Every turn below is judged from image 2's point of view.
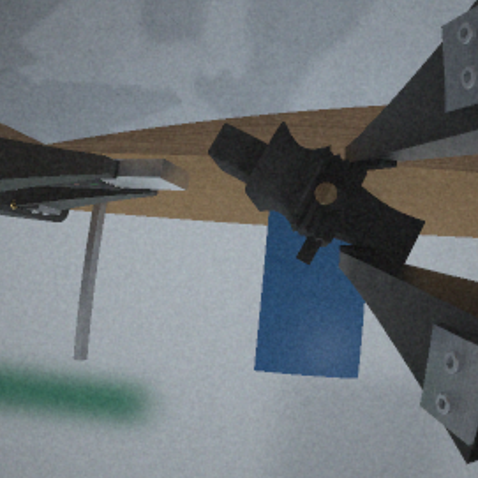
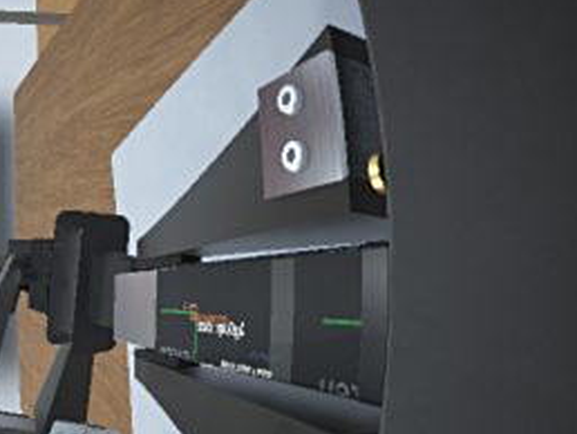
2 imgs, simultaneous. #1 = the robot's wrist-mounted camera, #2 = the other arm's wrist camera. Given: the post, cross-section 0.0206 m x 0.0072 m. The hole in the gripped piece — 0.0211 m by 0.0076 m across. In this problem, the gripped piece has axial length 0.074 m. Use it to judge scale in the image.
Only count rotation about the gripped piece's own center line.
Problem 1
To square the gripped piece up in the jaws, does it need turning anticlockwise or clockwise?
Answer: Clockwise
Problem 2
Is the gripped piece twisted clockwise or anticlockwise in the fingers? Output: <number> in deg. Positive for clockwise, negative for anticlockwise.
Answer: -10.6
